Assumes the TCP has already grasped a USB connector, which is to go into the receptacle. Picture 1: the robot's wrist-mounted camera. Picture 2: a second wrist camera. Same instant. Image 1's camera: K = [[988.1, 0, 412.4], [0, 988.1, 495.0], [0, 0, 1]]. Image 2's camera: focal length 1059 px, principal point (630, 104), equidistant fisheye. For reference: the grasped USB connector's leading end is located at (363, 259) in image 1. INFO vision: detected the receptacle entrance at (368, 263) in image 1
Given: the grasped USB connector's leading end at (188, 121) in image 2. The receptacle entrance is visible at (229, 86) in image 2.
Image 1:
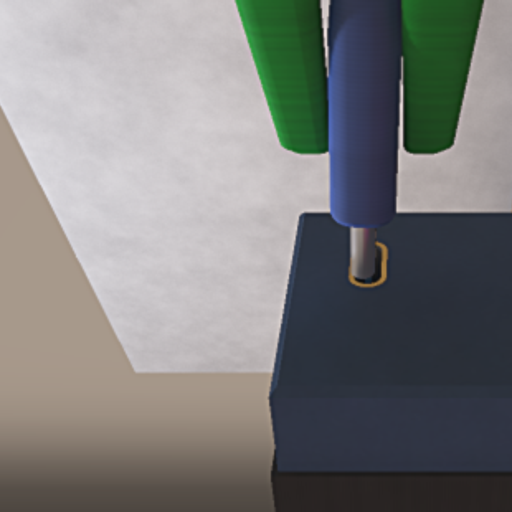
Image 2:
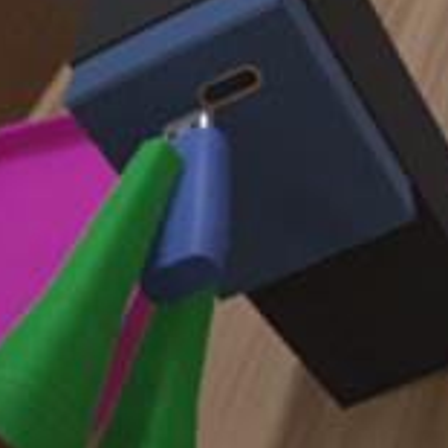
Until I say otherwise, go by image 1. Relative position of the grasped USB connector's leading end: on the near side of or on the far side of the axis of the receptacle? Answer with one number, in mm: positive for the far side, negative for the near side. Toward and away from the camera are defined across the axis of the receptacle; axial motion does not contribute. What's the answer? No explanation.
-6.5
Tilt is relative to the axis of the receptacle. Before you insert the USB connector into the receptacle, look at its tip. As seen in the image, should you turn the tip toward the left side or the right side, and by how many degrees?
The right side, 2.5 degrees
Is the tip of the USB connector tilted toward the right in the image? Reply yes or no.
no
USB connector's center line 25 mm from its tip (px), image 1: (366, 14)
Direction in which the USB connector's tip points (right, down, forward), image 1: [-0.04, 0.72, 0.69]
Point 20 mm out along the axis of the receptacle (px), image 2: (223, 174)
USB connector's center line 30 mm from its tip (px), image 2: (178, 276)
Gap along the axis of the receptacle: 4.4 mm
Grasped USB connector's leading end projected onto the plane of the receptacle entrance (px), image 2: (191, 104)
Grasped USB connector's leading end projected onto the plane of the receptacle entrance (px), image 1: (365, 294)
